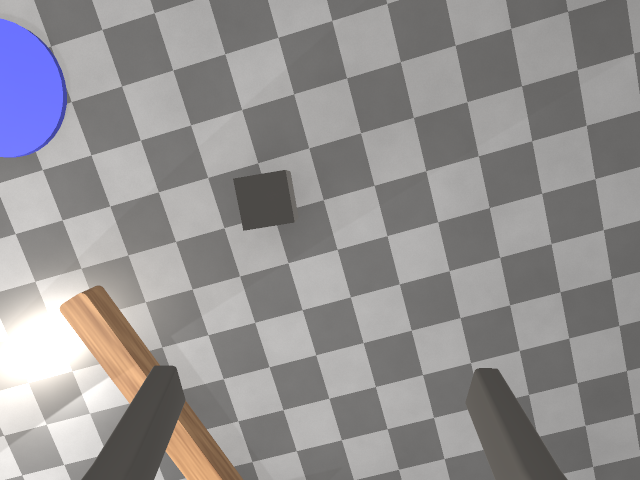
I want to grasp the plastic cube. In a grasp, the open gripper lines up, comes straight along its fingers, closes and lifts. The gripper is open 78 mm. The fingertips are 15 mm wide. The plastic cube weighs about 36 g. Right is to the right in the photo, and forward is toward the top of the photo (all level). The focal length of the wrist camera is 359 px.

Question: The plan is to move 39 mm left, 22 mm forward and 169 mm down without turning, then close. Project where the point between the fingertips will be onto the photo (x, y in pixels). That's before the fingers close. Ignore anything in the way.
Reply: (271, 228)

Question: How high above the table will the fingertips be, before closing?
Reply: 8 mm

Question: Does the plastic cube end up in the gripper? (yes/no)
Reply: no
